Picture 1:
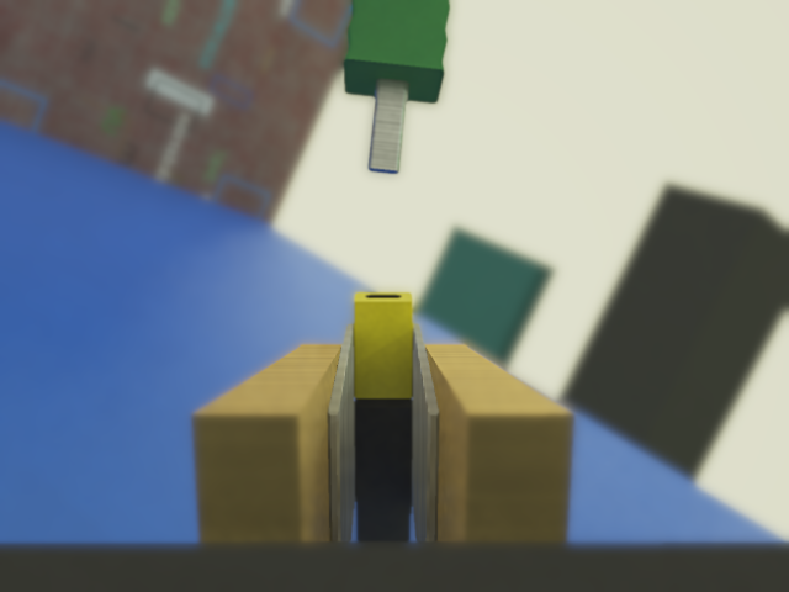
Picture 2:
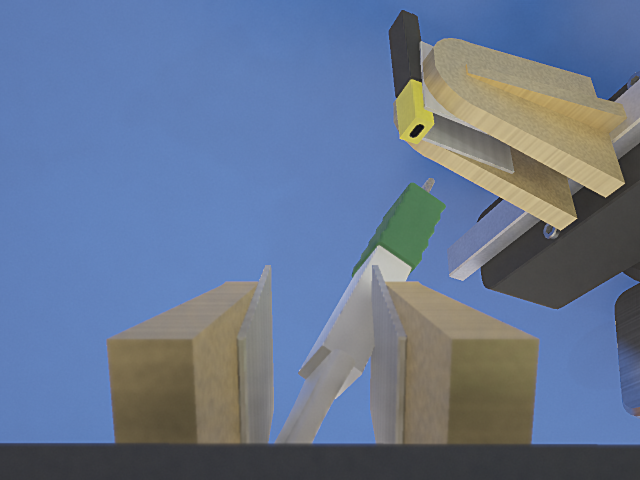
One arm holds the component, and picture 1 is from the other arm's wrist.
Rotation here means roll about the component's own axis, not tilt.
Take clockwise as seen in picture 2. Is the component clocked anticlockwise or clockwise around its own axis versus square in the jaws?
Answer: clockwise
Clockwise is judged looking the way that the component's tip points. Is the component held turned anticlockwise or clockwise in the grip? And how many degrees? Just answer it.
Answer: clockwise, 26.8°
